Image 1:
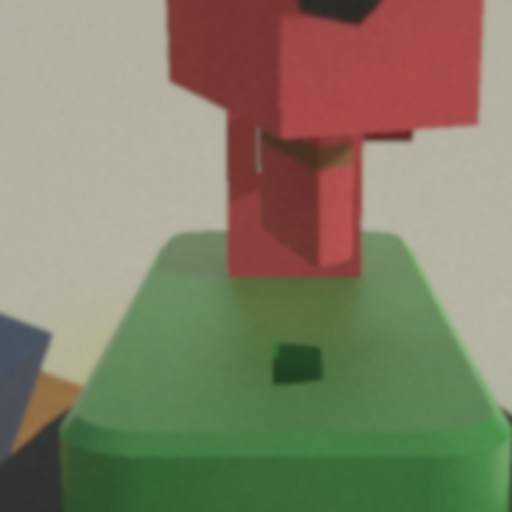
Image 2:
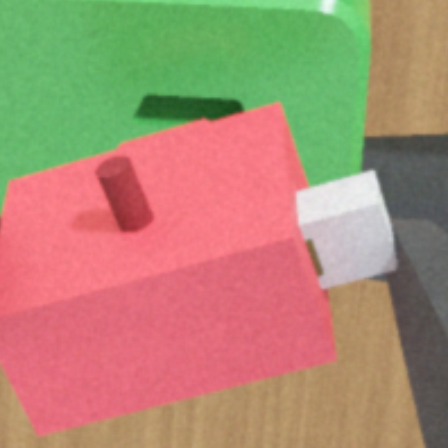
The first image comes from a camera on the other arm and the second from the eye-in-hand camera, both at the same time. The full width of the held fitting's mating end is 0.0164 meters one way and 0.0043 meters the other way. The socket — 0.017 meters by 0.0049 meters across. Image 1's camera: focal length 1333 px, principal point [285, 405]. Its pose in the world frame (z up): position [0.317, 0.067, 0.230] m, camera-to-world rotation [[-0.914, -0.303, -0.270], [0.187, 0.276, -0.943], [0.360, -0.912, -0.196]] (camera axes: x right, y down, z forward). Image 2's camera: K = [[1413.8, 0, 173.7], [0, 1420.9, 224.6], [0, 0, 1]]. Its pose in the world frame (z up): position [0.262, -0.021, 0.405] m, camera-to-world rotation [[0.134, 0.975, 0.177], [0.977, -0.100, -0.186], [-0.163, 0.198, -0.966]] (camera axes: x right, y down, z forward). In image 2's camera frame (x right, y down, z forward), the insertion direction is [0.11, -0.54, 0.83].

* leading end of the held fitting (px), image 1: [307, 245]
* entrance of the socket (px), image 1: [297, 362]
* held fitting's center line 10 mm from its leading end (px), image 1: [307, 140]
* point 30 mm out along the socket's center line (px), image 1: [298, 38]
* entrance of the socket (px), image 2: [191, 112]
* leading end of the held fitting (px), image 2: [167, 144]
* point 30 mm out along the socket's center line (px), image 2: [167, 229]
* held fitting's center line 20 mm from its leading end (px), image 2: [163, 226]
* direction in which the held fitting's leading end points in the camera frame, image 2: [0.02, -0.55, 0.83]
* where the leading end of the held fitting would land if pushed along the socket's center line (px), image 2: [175, 105]
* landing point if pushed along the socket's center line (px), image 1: [306, 356]

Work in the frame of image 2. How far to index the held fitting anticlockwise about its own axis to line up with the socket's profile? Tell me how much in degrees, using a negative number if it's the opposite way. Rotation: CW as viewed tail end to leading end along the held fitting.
-19.0

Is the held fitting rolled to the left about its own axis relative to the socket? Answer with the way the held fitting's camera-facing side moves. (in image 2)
yes

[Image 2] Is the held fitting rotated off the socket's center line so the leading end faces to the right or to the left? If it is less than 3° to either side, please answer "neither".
left

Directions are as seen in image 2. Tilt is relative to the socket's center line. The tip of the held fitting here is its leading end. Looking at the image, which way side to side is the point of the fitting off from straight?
Left
